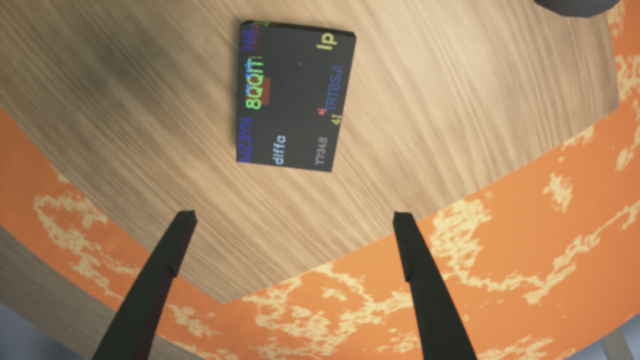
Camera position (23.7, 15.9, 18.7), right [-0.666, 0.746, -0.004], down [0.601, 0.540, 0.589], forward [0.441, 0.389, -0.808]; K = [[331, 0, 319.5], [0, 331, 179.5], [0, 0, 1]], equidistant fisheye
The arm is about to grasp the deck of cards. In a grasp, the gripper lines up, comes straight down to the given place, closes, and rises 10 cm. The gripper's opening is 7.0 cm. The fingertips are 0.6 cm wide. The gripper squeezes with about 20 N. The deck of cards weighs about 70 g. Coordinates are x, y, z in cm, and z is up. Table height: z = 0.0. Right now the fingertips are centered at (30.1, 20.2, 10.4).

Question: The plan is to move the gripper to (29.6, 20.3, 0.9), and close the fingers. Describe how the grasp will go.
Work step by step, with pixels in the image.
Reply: Open fingertips: (251, 101) and (370, 101)
Their height above the table: 0.9 cm
Way in: a finger hits the deck of cards at (247, 111).
Answer: A finger hits the deck of cards on the way in.
